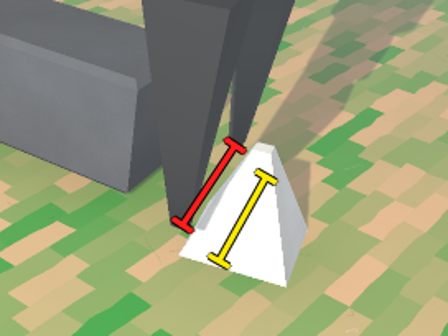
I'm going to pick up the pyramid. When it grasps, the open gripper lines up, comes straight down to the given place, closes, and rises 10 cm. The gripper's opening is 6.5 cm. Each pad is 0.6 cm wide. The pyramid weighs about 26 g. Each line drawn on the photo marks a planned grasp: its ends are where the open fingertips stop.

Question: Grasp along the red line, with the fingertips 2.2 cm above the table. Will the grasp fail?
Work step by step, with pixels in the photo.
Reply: Open fingertips: [182, 225] and [235, 145]
Way in: clear.
Between the pads: nothing. They close 0.2 cm to the side of it.
Answer: Yes.
